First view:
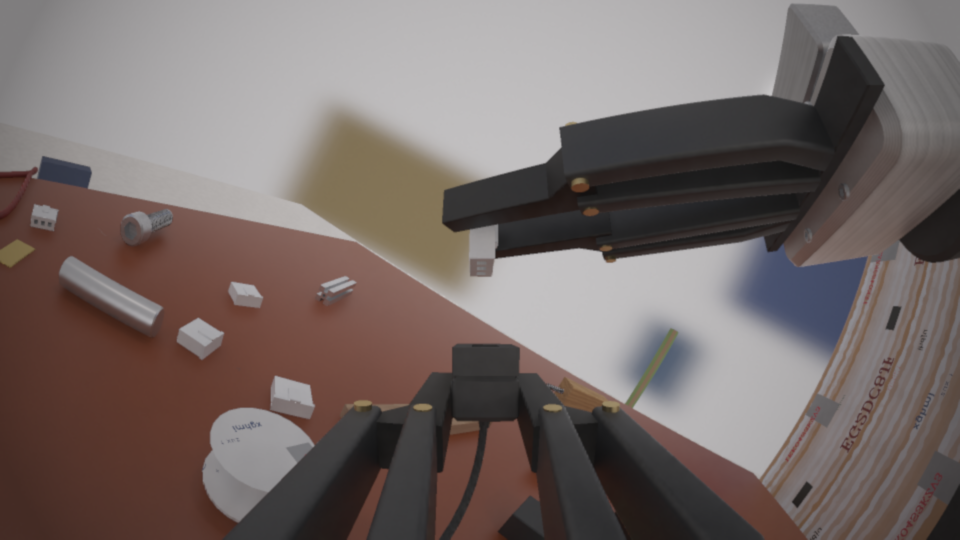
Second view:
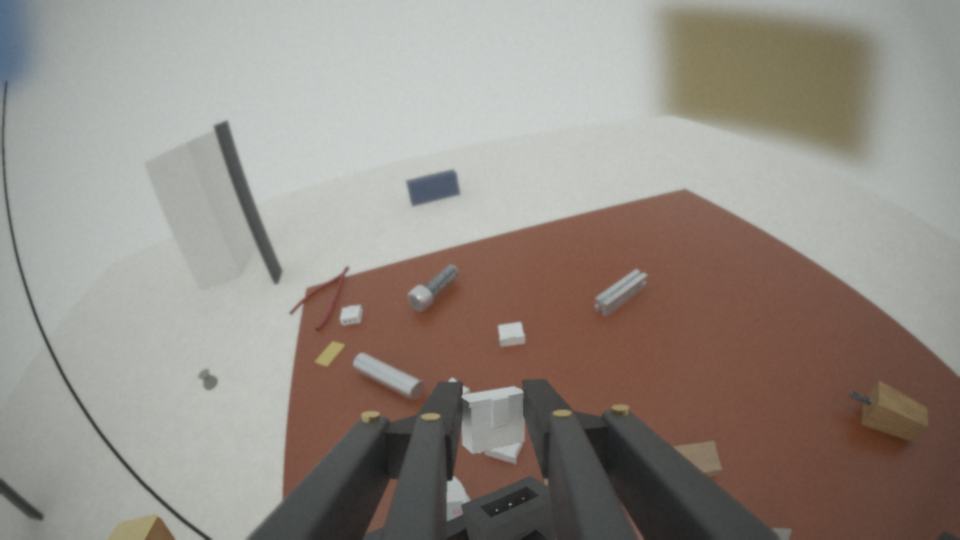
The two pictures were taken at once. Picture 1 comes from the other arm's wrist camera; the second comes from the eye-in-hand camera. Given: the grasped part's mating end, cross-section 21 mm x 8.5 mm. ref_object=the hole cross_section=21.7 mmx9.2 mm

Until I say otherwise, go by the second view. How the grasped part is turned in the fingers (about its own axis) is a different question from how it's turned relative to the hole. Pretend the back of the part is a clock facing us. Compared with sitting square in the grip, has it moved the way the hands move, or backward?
It has moved backward, 27°.
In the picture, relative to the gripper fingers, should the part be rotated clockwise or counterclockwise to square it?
It should be rotated clockwise.
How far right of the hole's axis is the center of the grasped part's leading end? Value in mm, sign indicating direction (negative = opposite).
-2.2
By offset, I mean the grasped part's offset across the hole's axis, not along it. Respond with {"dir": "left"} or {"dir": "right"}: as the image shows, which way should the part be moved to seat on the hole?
{"dir": "right"}
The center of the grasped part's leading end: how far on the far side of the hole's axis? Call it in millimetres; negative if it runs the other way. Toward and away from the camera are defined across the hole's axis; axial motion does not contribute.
0.7
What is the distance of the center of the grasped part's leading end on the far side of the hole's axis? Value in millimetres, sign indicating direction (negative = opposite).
0.7
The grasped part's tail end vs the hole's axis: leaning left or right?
Right
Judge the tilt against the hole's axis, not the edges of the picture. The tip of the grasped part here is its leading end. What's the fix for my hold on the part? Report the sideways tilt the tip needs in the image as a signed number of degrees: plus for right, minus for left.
8°
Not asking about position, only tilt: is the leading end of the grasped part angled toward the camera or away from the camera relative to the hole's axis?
Toward
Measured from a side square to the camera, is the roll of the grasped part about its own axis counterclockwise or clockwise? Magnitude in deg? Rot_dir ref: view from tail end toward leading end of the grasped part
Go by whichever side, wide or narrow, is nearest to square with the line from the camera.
Counterclockwise, 28 degrees
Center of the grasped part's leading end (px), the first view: [481, 268]
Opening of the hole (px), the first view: [485, 345]
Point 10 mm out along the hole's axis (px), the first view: [485, 317]
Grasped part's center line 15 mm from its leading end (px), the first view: [482, 229]
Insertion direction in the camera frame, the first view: [-0.01, 0.99, -0.16]
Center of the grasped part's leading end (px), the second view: [493, 444]
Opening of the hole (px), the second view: [509, 501]
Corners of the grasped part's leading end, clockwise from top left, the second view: [462, 445], [512, 434], [524, 441], [472, 454]
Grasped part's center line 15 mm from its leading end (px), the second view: [493, 406]
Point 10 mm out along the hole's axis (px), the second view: [506, 481]
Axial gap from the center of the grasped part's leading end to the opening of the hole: 27.2 mm
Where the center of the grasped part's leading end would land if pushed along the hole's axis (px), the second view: [503, 501]
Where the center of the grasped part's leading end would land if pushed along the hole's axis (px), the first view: [480, 345]
